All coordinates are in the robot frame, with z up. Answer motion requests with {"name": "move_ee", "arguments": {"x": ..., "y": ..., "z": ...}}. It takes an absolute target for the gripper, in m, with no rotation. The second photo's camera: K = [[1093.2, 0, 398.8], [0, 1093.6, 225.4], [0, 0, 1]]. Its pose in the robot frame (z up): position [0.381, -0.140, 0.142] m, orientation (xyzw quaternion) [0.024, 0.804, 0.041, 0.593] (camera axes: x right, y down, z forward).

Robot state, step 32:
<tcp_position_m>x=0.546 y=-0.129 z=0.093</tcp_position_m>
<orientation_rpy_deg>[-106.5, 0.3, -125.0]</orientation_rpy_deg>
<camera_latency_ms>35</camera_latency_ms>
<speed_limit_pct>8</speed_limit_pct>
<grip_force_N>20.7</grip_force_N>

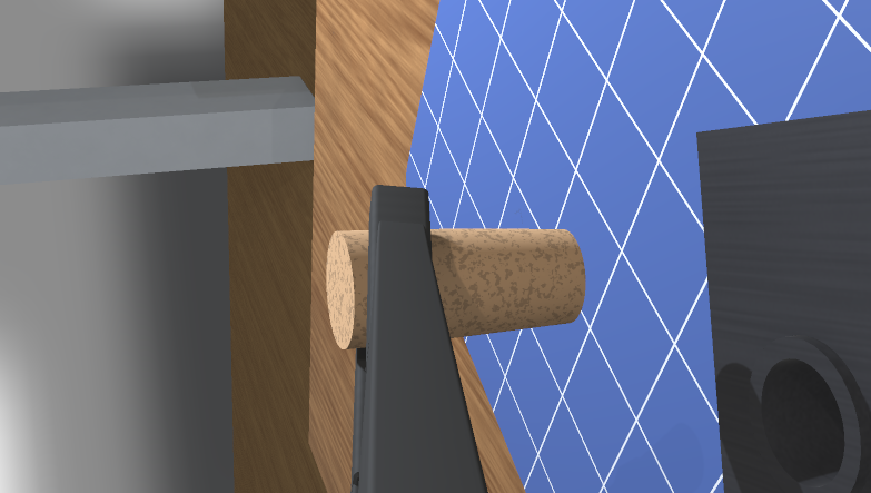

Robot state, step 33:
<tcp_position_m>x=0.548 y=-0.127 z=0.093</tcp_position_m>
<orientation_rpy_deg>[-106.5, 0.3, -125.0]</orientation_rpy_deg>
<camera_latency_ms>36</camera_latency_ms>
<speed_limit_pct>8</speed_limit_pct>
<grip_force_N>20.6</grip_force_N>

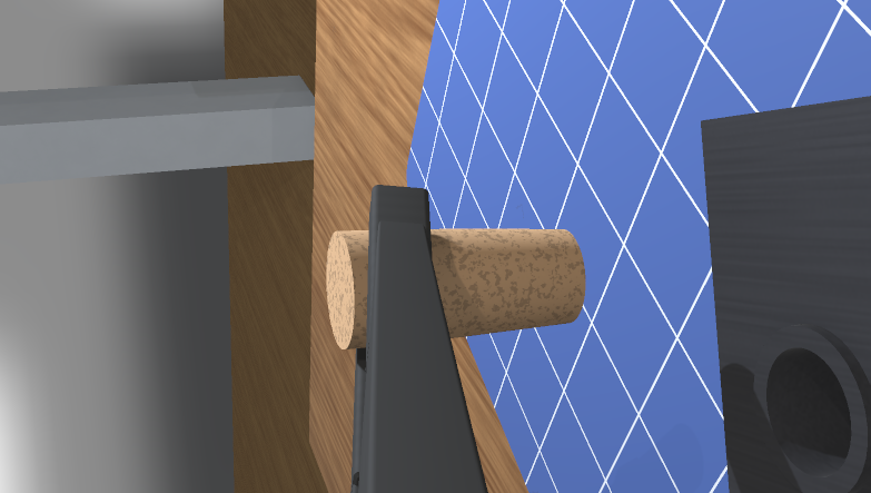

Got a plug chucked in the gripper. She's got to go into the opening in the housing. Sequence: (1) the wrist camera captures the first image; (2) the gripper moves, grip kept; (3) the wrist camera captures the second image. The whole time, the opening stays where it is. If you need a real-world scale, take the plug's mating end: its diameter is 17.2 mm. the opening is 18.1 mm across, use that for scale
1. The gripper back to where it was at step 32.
{"name": "move_ee", "arguments": {"x": 0.546, "y": -0.129, "z": 0.093}}
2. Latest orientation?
[-106.5, 0.3, -125.0]
